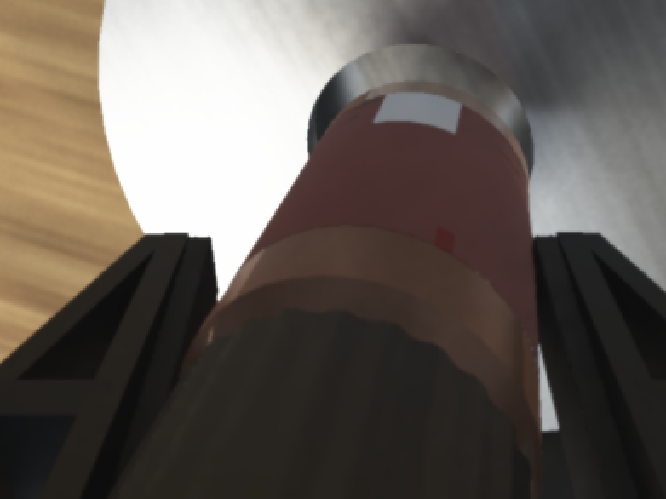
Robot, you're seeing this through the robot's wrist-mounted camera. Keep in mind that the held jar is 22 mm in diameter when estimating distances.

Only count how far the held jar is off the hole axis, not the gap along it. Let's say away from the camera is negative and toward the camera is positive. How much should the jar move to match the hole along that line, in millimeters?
+1 mm
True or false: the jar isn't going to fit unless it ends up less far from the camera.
True
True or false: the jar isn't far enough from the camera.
False
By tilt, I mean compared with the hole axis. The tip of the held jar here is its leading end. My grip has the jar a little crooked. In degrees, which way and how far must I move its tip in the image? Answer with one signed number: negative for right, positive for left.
3°
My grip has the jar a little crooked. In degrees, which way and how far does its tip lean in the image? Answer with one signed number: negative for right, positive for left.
-3°
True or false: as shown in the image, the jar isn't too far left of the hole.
True
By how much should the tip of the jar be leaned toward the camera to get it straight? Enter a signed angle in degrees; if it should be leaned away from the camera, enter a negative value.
3°
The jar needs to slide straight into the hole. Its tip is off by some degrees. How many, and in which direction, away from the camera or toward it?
3 degrees, away from the camera.
